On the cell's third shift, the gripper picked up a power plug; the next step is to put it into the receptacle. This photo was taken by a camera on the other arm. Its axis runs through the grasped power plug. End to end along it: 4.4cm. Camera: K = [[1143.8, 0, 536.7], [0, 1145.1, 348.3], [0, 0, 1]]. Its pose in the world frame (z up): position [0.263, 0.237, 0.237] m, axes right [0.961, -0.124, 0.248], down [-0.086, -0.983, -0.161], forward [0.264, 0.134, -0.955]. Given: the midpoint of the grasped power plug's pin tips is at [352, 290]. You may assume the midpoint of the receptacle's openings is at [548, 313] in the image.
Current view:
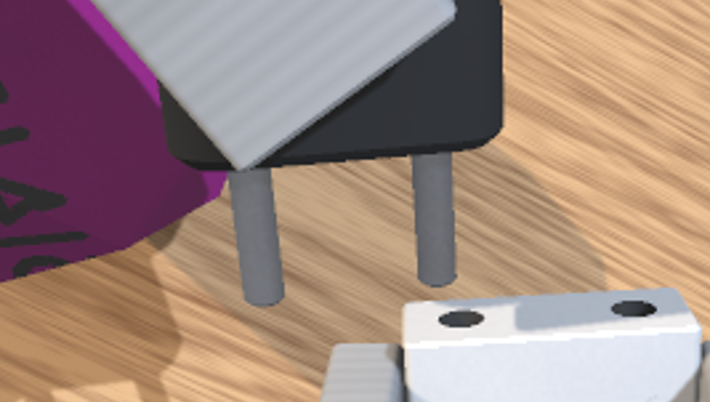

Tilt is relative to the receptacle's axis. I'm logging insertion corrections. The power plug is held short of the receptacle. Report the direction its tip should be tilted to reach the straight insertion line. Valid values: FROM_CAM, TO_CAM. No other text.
TO_CAM

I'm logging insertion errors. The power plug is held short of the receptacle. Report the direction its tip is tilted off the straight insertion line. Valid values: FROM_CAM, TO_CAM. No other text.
FROM_CAM

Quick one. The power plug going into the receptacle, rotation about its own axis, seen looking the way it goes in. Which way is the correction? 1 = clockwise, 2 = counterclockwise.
1

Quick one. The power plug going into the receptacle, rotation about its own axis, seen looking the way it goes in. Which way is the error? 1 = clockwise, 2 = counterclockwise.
2

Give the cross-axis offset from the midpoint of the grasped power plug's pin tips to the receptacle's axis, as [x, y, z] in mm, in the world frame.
[20.1, -3.4, 7.1]

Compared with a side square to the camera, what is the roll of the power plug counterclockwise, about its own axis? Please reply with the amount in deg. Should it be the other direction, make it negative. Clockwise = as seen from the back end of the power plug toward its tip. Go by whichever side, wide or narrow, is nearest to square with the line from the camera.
5

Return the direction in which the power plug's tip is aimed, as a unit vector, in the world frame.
[0.05, -0.82, -0.58]

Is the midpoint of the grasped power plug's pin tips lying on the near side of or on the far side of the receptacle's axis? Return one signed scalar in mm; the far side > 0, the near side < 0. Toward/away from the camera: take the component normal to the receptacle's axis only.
3.9

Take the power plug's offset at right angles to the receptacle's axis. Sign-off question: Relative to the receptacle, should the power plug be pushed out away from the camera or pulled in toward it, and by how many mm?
In toward the camera, 3.9 mm

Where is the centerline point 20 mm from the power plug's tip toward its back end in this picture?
[337, 112]

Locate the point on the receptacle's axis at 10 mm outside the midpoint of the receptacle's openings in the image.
[546, 226]

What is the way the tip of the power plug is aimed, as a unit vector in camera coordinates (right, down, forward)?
[0.01, 0.89, 0.45]

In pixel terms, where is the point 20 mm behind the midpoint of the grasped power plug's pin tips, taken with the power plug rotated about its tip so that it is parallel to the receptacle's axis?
[337, 109]

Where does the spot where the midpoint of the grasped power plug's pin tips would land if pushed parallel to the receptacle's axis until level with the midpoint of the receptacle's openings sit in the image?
[354, 310]

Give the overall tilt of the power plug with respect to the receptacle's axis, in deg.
4°
